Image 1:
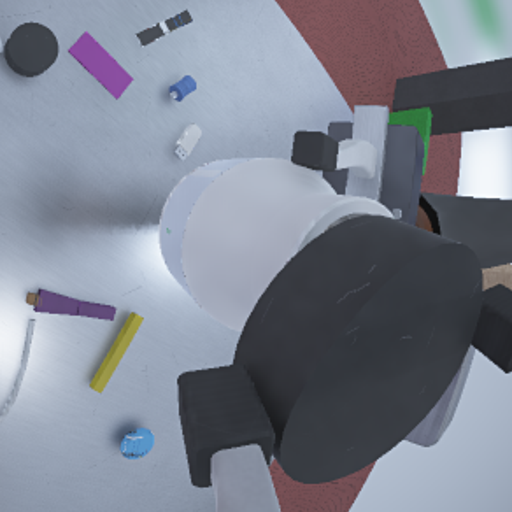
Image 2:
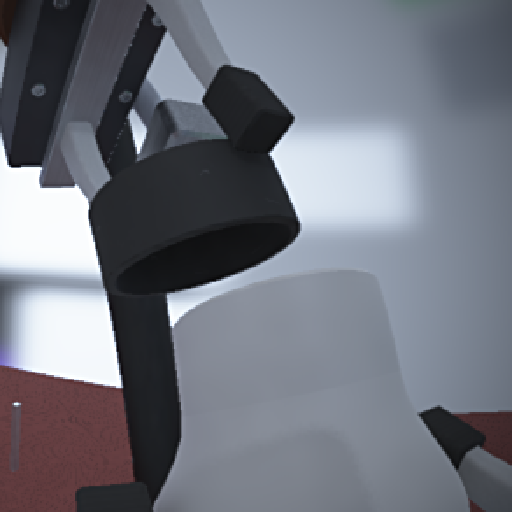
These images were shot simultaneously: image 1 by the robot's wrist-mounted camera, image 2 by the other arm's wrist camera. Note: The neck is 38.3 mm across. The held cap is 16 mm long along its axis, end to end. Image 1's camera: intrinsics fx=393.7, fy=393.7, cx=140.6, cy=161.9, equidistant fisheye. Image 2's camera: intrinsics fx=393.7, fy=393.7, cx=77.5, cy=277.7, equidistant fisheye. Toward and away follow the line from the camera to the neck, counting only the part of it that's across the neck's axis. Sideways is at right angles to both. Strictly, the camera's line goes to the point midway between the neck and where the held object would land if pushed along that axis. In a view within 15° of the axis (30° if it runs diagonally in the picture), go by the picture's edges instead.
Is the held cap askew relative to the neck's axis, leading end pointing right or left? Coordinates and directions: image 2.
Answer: right
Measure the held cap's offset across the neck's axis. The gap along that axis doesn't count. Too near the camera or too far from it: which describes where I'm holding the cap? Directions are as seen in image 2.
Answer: Too far from it.
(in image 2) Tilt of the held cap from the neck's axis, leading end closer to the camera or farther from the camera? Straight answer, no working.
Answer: farther
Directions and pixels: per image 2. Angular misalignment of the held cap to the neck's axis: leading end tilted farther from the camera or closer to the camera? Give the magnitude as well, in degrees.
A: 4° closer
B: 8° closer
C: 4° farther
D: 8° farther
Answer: D
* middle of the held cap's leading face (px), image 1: (340, 332)
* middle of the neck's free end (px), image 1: (352, 280)
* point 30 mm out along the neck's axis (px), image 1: (454, 319)
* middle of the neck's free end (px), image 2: (276, 309)
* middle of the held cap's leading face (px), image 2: (204, 264)
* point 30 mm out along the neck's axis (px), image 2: (237, 170)
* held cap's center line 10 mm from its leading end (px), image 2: (191, 222)
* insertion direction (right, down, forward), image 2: [0.06, 0.92, -0.38]
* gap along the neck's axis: 15.4 mm
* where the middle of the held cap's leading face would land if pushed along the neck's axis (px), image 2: (217, 333)
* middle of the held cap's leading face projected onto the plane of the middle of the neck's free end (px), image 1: (297, 307)
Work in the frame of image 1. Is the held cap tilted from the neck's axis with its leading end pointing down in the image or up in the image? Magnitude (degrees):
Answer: 6° up
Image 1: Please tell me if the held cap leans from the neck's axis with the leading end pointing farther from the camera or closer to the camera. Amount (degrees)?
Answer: 7° closer
